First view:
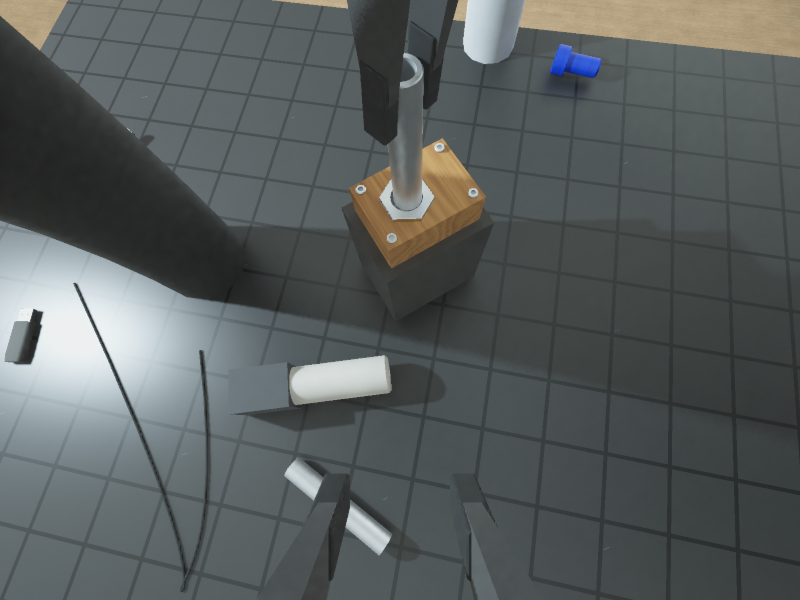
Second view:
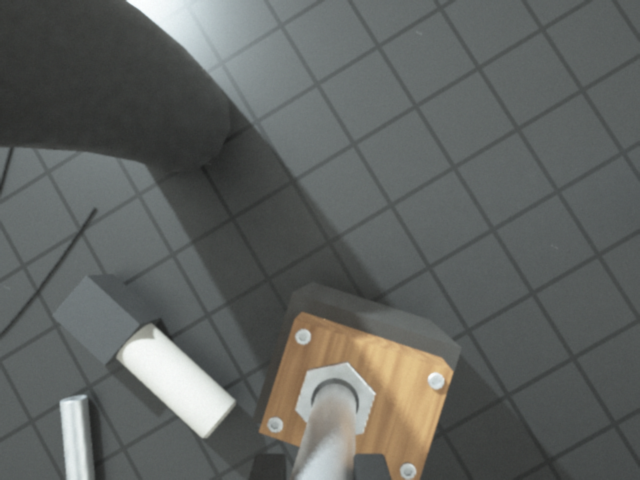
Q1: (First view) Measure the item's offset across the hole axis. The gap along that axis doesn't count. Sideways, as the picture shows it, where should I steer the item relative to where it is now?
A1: Further left
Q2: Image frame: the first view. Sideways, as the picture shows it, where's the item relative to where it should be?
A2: Too far right
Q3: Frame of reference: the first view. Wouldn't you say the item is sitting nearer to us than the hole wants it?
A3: Yes
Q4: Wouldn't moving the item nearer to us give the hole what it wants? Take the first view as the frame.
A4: No
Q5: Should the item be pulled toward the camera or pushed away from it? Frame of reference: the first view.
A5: pushed
